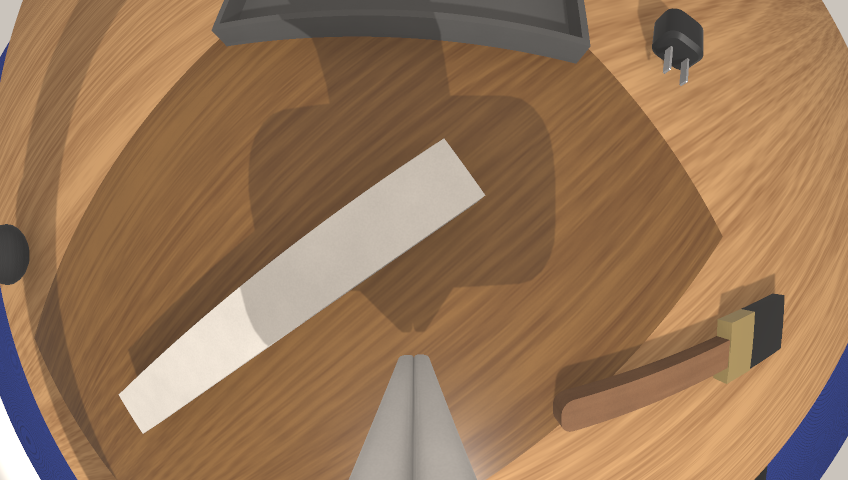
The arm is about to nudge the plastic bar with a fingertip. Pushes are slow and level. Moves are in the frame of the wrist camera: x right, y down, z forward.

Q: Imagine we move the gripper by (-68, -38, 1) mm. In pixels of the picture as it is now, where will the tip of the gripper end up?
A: (256, 266)

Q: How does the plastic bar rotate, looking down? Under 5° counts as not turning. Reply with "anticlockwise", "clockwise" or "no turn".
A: anticlockwise
